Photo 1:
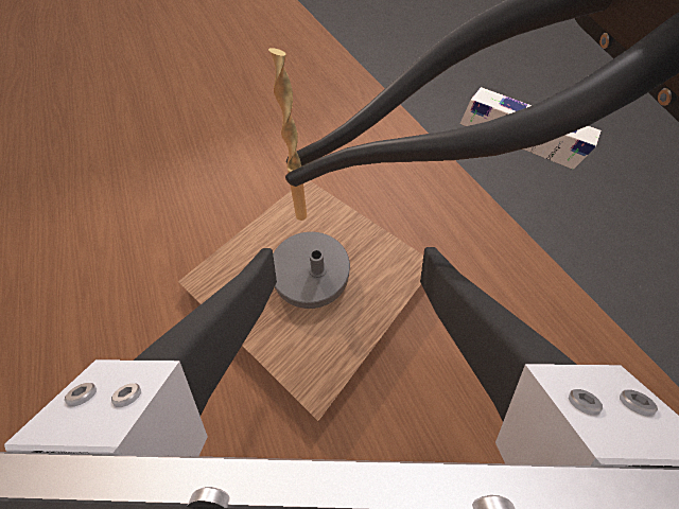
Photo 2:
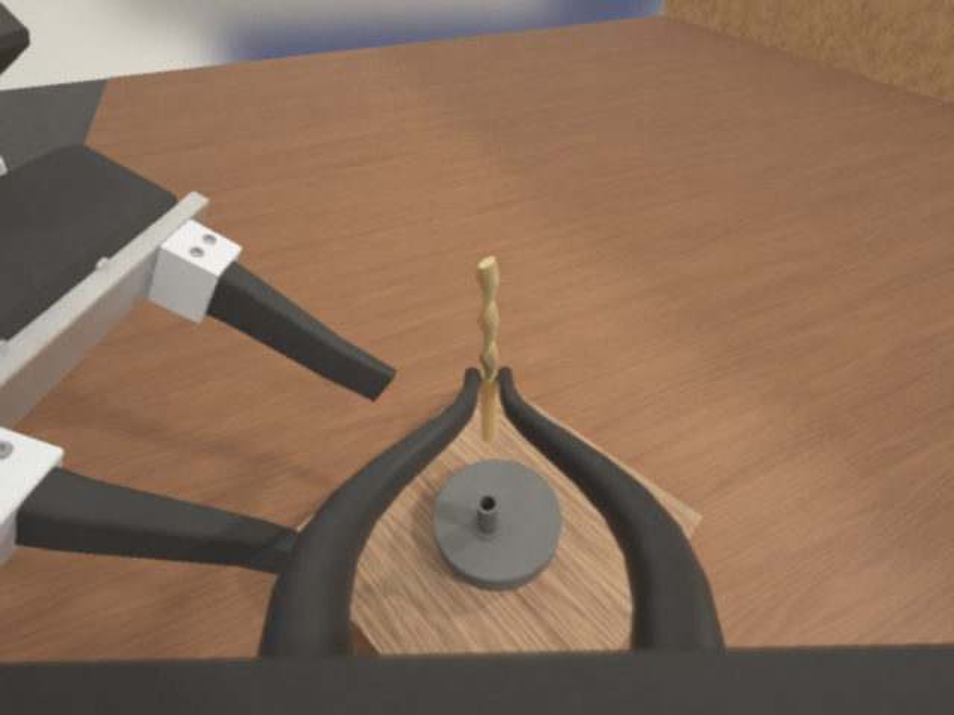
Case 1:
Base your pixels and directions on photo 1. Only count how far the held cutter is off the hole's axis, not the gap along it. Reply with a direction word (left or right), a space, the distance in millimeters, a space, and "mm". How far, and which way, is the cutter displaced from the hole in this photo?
left 6 mm
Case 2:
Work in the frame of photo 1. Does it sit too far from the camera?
Yes.
